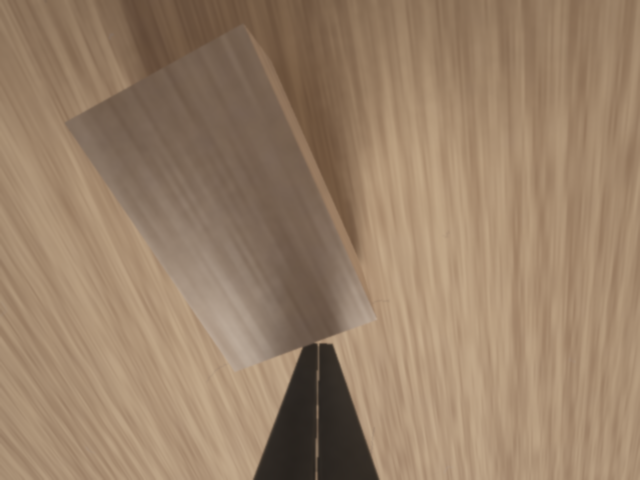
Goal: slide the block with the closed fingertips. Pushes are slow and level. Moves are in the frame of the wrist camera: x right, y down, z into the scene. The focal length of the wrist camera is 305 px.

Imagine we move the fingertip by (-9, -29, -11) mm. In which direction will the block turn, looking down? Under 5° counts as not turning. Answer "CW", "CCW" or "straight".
straight

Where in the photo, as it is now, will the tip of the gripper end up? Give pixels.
(284, 273)

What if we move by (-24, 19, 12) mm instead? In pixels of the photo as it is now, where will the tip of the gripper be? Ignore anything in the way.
(250, 405)

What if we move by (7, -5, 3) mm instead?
(341, 346)

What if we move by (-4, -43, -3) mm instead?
(305, 224)
